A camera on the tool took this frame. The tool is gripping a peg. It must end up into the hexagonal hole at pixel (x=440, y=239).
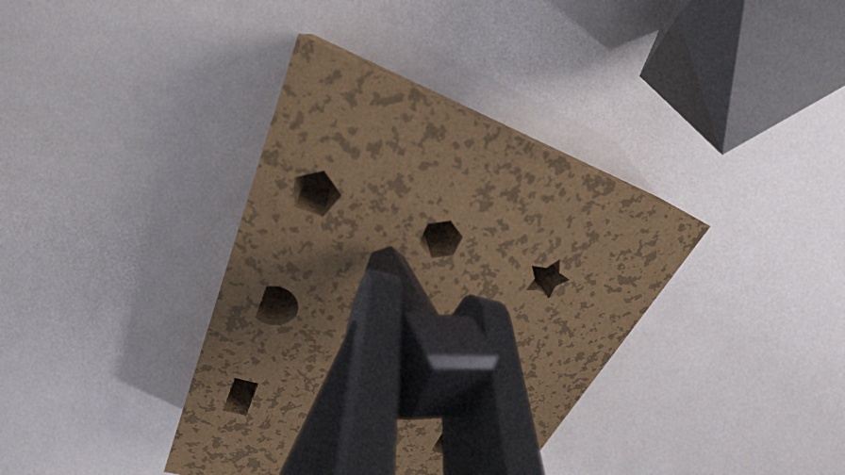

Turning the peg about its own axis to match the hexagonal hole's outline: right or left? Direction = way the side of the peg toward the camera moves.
right

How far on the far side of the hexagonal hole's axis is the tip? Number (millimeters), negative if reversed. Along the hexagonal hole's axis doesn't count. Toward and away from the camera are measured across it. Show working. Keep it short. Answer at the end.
Tip at [384, 262], hexagonal hole at [440, 239]
Gap along the axis ≈ 3.3 mm
Pushed straight in, it lands at [383, 253]
Its miss has a component of 2.1 px farther from the camera
Scale that way ≈ 4.9 px/mm
Offset = 2.1 / 4.9 = 0.4 mm
Answer: 0.4

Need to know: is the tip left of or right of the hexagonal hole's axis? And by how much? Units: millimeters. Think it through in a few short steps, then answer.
Tip at [384, 262], hexagonal hole at [440, 239]
Gap along the axis ≈ 3.3 mm
Pushed straight in, it lands at [383, 253]
Its miss has a component of 58.7 px left
Scale that way ≈ 5.51 px/mm
Offset = 58.7 / 5.51 = 10.7 mm
Answer: left, 10.7 mm

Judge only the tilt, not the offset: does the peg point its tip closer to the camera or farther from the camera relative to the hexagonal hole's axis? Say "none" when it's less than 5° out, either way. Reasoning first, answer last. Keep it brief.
If it were straight, the peg would be seen about 29° from end-on
It's seen about 36° from end-on
Its back end leans 36 - 29 = 7° farther from the camera, so its tip points closer to the camera
Answer: closer

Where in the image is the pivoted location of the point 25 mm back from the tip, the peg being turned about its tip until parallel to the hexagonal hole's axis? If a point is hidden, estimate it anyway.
[390, 359]
